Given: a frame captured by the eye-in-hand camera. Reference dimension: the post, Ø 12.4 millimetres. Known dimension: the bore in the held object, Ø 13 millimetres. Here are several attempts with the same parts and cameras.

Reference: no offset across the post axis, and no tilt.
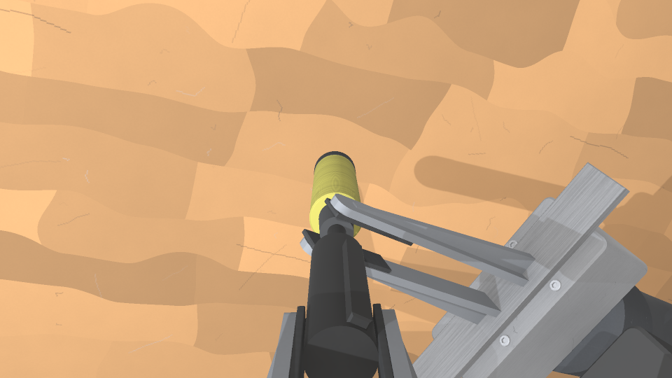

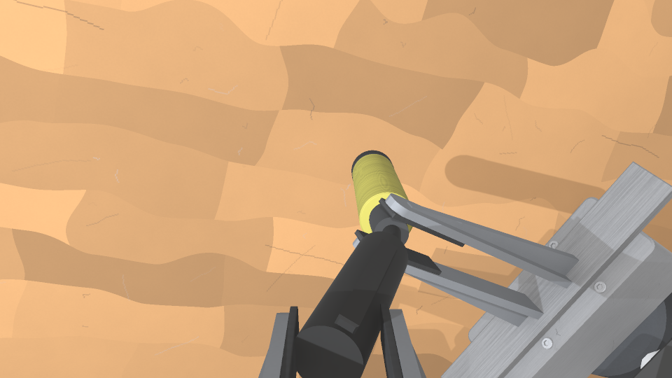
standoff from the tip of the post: 7.4 mm

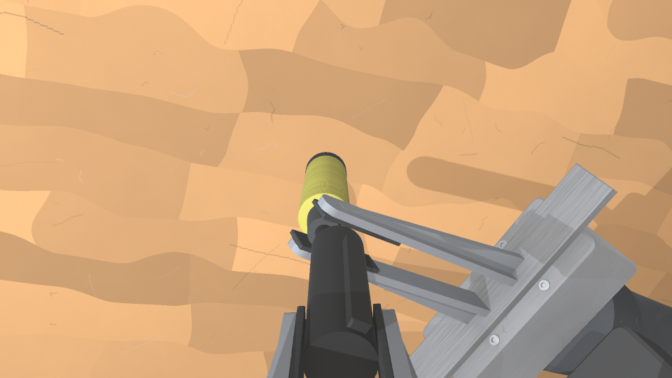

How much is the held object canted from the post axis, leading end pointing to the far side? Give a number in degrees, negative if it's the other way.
-4
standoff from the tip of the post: 12.4 mm

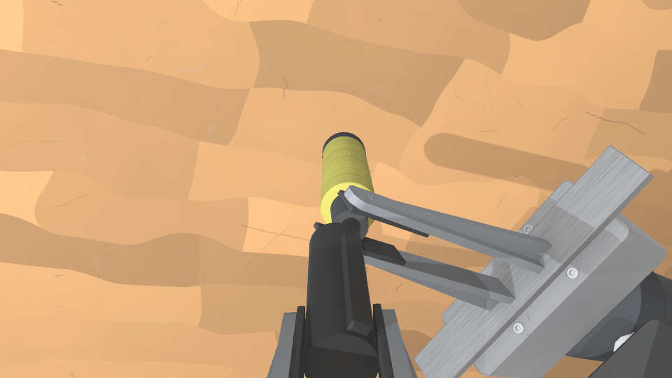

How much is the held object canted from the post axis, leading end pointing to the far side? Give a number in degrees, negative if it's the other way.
-2
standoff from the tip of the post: 1.6 mm

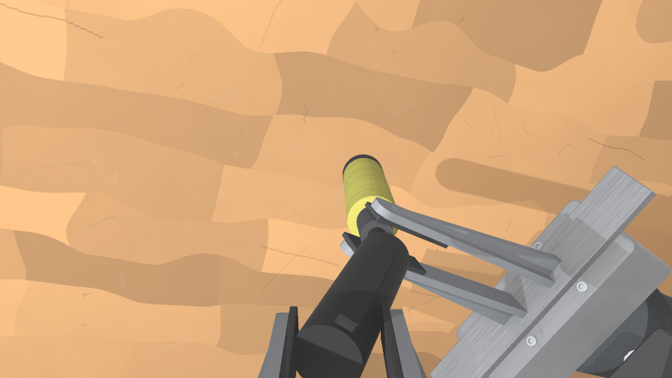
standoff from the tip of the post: 15.5 mm

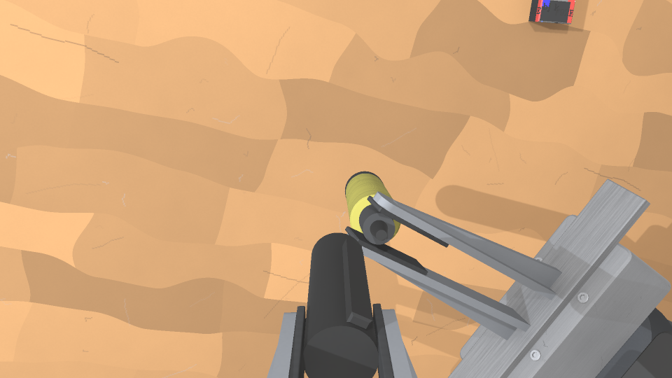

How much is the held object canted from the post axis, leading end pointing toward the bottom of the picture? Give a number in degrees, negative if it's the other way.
-7

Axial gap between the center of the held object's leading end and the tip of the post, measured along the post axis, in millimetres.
Can't tell exactly from nearly end-on: about 13 to 33 mm. A side view would settle it.

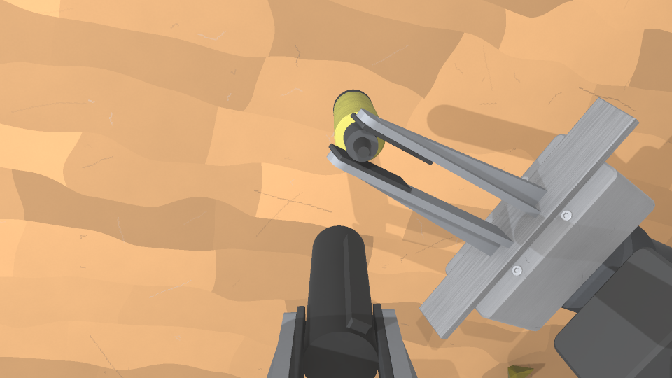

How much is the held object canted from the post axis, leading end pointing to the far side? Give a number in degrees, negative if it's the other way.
-3

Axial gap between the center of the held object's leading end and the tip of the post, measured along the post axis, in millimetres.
Can't tell exactly from nearly end-on: about 21 to 40 mm. A side view would settle it.

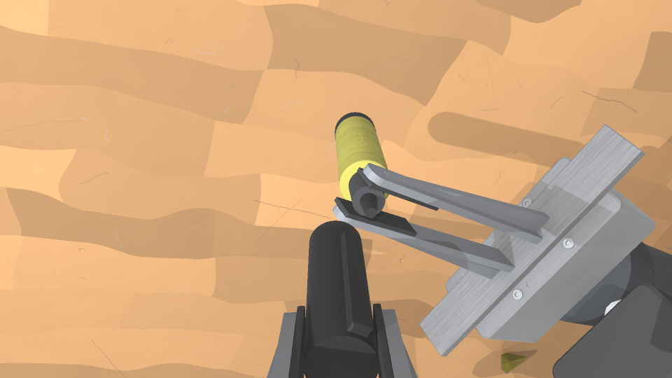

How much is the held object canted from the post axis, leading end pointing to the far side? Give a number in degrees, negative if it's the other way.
0
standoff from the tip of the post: 19.4 mm
